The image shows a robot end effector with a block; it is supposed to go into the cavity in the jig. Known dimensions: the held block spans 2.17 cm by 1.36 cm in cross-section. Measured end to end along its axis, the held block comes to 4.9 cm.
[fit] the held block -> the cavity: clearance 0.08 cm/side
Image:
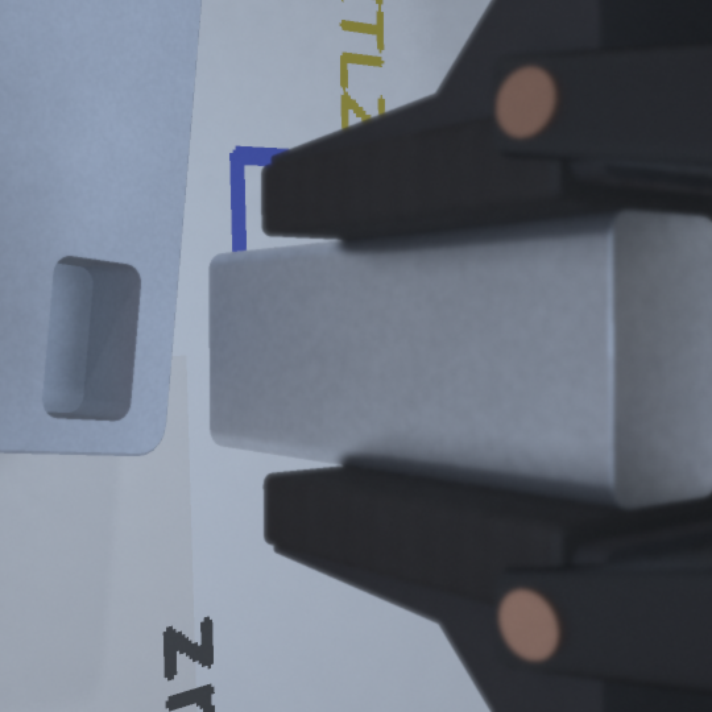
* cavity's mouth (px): (93,339)
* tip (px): (257,349)
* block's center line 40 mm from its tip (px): (563,355)
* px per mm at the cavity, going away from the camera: 5.9
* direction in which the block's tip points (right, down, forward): [-0.52, 0.00, 0.86]
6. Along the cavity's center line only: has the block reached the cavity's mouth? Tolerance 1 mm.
no
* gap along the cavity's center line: 37.4 mm
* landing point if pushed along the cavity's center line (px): (86,339)
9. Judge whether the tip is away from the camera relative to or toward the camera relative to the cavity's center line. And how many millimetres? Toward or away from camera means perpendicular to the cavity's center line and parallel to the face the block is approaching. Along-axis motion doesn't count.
toward, 1.2 mm
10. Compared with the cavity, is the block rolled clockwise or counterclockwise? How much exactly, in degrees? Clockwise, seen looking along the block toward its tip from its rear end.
counterclockwise, 5 degrees
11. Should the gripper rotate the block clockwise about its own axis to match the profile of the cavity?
yes
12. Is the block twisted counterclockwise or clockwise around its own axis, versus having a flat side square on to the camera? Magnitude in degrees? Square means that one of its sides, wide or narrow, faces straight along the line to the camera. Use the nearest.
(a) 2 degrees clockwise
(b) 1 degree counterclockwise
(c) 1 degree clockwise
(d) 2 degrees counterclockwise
d
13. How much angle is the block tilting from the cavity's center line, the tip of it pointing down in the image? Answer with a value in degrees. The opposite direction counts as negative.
1
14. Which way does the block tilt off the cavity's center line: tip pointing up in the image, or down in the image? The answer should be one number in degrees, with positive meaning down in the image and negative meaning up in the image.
1
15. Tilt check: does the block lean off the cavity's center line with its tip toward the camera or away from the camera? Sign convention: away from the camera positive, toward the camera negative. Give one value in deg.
2
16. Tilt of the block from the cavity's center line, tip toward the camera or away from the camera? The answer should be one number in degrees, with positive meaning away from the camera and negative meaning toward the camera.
2
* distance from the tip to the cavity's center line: 1.2 mm
